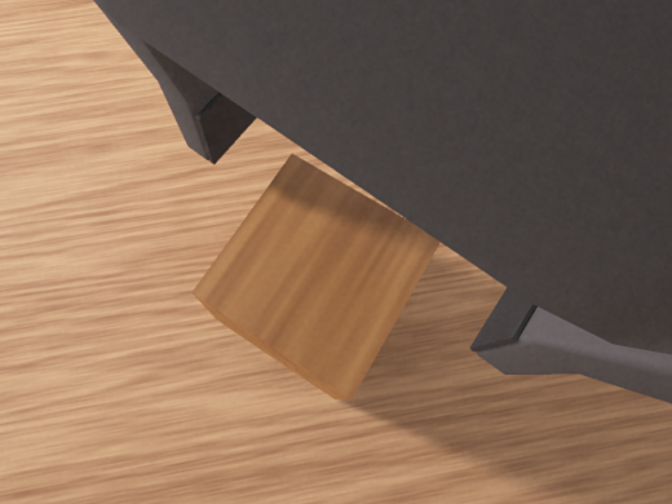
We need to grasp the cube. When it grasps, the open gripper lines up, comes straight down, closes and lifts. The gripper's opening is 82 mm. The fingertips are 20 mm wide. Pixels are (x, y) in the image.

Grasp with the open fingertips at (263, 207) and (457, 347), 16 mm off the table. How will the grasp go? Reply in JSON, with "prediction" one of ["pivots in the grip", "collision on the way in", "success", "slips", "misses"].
{"prediction": "success"}
